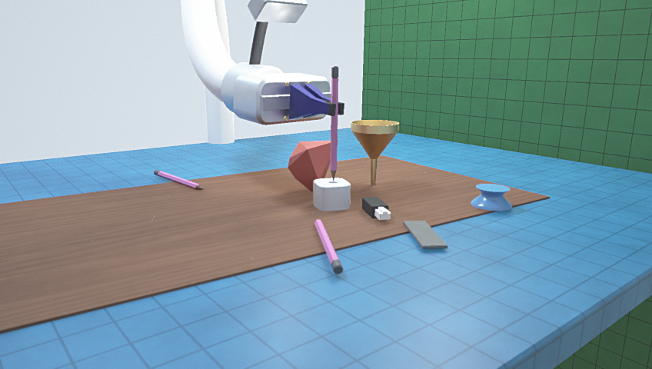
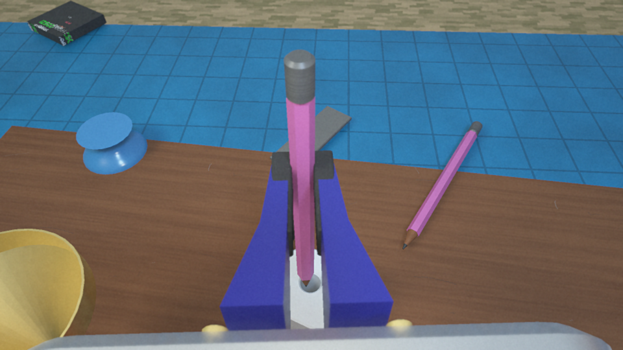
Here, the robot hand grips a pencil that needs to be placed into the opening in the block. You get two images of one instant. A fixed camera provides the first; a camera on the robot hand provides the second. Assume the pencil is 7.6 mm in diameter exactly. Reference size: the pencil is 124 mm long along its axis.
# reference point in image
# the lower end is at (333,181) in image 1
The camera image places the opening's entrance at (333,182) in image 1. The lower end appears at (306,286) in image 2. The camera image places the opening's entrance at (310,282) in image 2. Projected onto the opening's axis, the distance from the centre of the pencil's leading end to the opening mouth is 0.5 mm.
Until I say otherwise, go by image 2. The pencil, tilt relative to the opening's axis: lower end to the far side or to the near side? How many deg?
0°
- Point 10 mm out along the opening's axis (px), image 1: (333,173)
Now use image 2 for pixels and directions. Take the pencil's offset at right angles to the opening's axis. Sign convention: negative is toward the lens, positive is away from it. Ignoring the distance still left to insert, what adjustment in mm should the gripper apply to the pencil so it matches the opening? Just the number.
2.1
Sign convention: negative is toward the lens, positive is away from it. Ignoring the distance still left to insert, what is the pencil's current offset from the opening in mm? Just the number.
-2.1
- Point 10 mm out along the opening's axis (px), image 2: (310,272)
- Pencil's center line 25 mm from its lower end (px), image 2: (305,260)
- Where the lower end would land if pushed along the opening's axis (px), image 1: (333,181)
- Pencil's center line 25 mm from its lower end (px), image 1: (333,158)
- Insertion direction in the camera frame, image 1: [-0.01, 0.97, 0.24]
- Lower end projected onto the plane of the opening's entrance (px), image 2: (306,286)
